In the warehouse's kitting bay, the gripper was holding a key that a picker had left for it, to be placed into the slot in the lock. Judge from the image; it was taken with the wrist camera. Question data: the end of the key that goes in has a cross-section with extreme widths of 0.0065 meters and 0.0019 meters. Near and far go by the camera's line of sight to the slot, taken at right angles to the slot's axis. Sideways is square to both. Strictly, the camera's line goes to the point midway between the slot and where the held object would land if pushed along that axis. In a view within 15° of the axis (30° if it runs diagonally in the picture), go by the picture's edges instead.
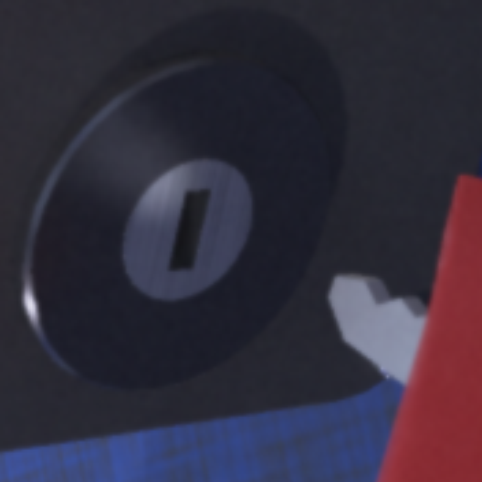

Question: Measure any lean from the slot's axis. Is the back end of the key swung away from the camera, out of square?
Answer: Yes
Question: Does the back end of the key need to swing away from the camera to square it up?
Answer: No
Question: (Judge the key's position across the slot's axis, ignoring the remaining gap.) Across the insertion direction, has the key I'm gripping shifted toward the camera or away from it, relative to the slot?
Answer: It has shifted away from the camera.
